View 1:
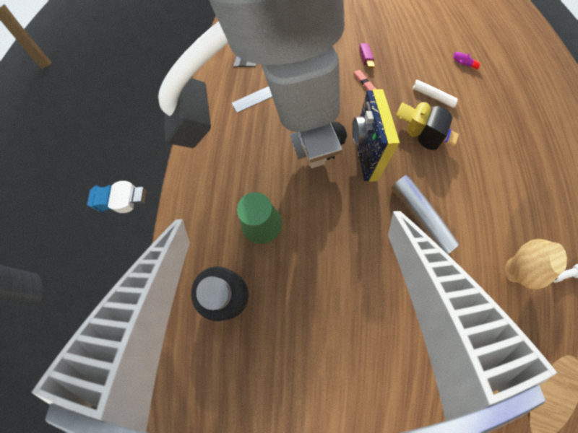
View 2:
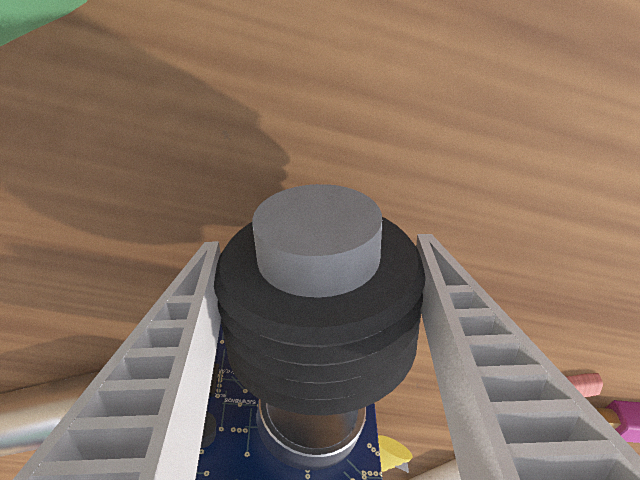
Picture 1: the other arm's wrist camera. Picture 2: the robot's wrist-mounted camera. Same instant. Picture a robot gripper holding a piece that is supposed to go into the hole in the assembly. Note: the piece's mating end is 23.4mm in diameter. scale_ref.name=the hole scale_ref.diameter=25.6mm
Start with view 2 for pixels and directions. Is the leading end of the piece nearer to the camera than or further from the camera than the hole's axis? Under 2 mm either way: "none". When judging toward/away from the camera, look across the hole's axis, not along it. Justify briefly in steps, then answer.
View 2: tip at [323, 382], hole at [313, 402]
View 1: tip at [345, 131], hole at [355, 131]
Let g be the gap along the axis, d the offset away from view 2's camera, and s the offset to the right in view 2
s ≈ 1.0 mm
In view 2 it looks 5.5 mm out along the axis: 0.5 g + 0.86 d - 0.01 s = 5.5
In view 1 it looks 10.3 mm out along the axis: 0.97 g + 0.23 d + 0.07 s = 10.3
Solving: g = 10.5 mm, d = 0.3 mm
Answer: none

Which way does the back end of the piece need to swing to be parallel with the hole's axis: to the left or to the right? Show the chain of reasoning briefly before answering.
Tip at [323, 382]
50 mm back along its center line: [317, 226]
If it were straight, that would be at [366, 248]
The difference has a component of 53.8 px to the left
At about 4.97 px/mm, that's 53.8 / 4.97 = 10.8 mm
Its back end leans asin(10.8 / 50) = 12° that way, so its tip points to the right
Answer: right

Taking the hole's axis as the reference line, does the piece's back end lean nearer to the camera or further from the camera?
further

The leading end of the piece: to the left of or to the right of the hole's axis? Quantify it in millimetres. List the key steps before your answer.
Tip at [323, 382], hole at [313, 402]
Gap along the axis ≈ 10.5 mm
Pushed straight in, it lands at [317, 402]
Its miss has a component of 3.7 px to the right
Scale that way ≈ 3.62 px/mm
Offset = 3.7 / 3.62 = 1.0 mm
Answer: right, 1.0 mm
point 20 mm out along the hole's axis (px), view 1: [335, 132]
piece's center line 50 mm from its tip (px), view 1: [296, 146]
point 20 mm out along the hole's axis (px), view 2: [325, 362]
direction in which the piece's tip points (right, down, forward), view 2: [0.03, 0.81, 0.59]
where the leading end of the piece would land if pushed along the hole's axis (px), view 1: [355, 130]
